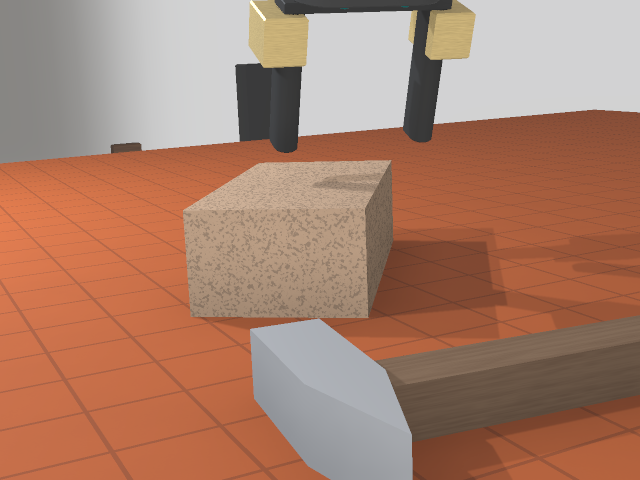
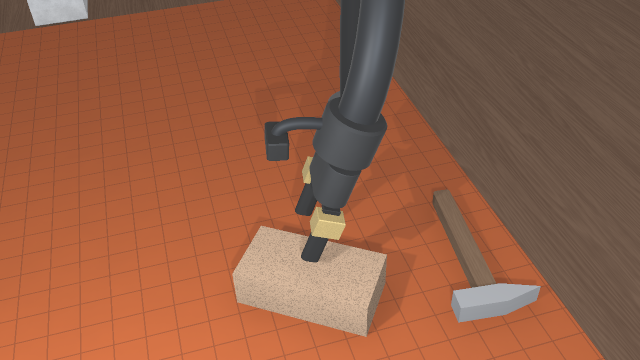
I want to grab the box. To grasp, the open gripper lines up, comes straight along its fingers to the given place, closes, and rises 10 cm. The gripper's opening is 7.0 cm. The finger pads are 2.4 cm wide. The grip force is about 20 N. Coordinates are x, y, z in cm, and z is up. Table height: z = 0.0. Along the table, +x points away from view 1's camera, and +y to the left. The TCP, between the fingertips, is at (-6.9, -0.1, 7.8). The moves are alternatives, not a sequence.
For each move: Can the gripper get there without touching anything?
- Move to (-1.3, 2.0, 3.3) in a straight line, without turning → No
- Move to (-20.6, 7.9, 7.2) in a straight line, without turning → Yes
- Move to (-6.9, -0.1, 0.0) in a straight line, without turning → No
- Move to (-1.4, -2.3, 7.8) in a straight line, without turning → Yes
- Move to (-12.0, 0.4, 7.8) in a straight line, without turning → Yes
